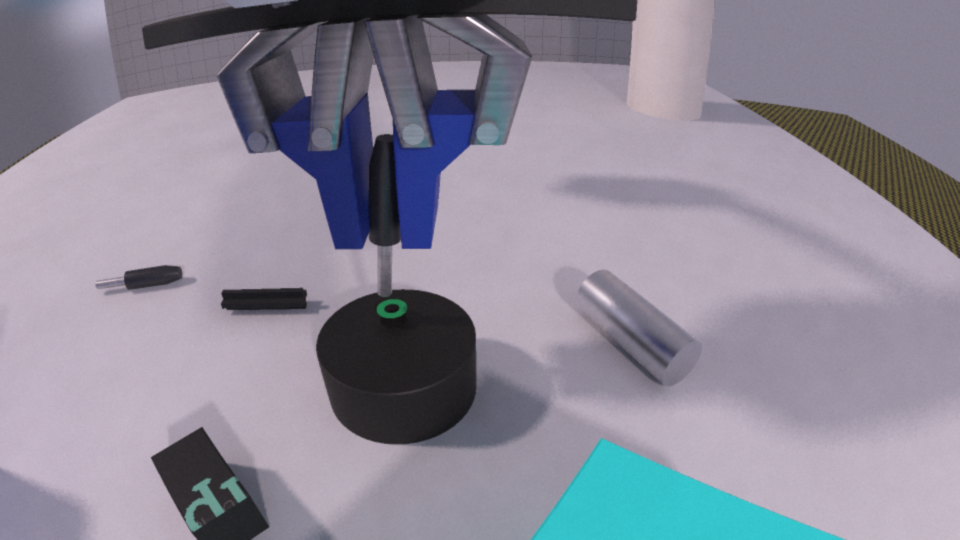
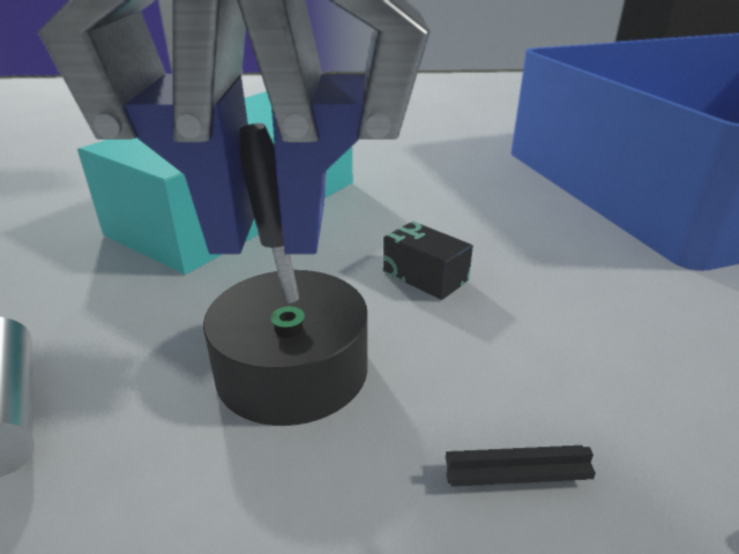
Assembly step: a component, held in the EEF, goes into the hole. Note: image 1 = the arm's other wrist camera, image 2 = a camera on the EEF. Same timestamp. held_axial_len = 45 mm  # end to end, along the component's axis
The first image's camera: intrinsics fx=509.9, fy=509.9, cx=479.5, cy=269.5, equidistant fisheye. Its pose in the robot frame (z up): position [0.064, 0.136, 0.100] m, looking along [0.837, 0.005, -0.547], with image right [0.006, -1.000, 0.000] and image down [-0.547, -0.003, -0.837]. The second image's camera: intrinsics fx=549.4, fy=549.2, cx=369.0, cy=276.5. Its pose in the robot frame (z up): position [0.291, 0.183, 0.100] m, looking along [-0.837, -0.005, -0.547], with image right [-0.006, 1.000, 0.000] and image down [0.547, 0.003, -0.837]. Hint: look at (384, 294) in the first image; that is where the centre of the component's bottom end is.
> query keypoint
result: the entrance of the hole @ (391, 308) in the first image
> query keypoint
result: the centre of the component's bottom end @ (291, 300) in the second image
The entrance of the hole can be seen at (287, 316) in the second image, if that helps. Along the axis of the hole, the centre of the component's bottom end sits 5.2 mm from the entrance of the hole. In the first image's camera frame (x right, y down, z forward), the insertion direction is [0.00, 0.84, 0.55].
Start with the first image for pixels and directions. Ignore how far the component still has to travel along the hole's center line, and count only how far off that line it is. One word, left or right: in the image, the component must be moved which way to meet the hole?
right
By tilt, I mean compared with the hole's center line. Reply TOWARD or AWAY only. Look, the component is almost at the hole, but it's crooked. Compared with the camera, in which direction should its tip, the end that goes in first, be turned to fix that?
TOWARD
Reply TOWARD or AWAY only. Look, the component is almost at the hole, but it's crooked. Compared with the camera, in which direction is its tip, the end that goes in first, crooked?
AWAY
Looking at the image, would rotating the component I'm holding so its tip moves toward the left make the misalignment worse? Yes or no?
Yes
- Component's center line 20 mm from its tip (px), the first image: (385, 231)
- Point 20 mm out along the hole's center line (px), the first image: (384, 247)
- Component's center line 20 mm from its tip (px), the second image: (276, 231)
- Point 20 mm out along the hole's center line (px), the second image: (280, 250)
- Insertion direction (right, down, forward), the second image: [0.00, 0.84, 0.55]
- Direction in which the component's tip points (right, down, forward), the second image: [0.11, 0.83, 0.54]
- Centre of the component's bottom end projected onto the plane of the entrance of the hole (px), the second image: (293, 316)
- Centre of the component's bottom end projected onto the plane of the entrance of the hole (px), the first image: (386, 308)
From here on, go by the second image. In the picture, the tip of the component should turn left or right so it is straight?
left
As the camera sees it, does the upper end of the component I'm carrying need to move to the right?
Yes
